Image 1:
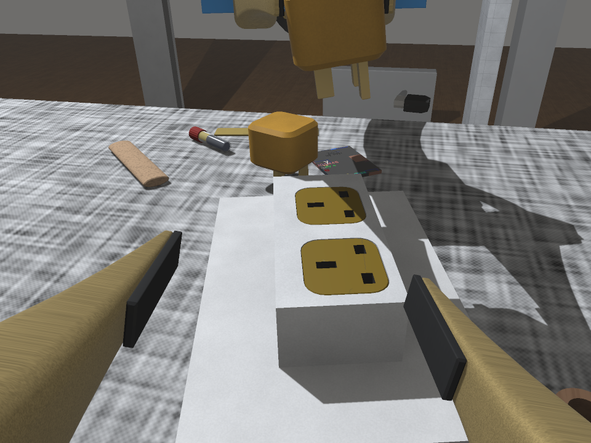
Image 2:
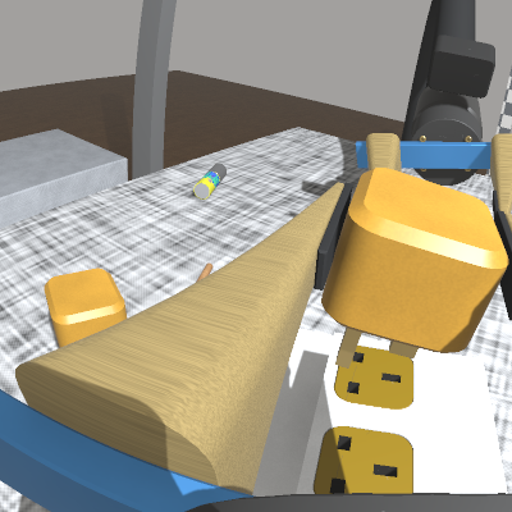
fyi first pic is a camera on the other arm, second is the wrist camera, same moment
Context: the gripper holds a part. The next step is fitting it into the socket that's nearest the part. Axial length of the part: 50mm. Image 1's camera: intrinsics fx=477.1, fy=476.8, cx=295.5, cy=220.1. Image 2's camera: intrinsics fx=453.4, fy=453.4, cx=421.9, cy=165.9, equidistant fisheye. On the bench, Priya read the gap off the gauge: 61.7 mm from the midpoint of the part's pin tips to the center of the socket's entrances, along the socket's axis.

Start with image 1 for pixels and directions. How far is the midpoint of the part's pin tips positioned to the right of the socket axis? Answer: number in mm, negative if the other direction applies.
5
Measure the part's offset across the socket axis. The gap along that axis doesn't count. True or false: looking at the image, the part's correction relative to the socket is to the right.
False
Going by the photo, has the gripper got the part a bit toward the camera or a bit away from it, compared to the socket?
A bit toward the camera, 2 mm.
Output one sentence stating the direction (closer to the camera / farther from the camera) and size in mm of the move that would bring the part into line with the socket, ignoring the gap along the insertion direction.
Move it 2 mm farther from the camera.
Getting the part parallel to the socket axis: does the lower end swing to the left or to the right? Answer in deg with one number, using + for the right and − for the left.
-8
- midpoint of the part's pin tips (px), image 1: (341, 94)
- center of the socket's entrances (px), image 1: (329, 204)
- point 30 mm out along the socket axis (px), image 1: (330, 153)
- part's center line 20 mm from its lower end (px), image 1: (336, 51)
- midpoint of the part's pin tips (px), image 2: (377, 346)
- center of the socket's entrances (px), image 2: (365, 468)
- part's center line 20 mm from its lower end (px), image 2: (397, 295)
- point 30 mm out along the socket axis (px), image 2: (376, 420)
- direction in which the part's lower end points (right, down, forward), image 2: [-0.33, 0.90, 0.27]
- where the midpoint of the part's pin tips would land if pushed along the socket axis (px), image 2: (355, 460)
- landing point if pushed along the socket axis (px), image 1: (337, 206)
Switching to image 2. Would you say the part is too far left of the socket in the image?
Yes
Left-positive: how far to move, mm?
-4 mm
